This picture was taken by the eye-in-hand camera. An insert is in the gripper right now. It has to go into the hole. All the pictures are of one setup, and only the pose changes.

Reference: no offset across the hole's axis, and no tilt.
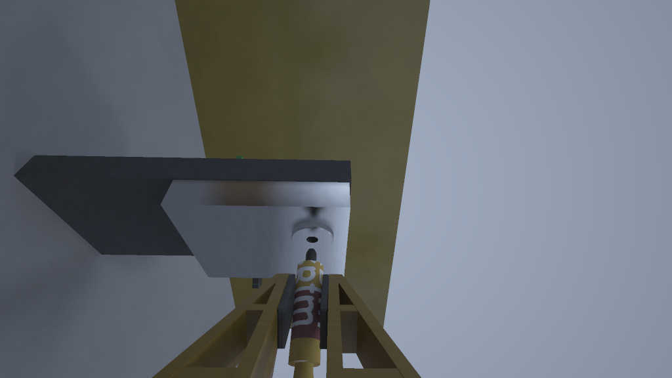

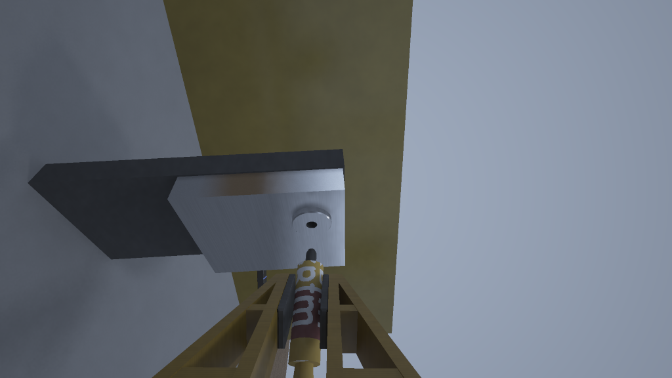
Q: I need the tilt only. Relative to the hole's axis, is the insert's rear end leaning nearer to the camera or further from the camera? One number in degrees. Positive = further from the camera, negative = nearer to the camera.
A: +2
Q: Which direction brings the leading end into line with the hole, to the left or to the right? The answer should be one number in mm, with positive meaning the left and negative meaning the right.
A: 0.0
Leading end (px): (311,250)
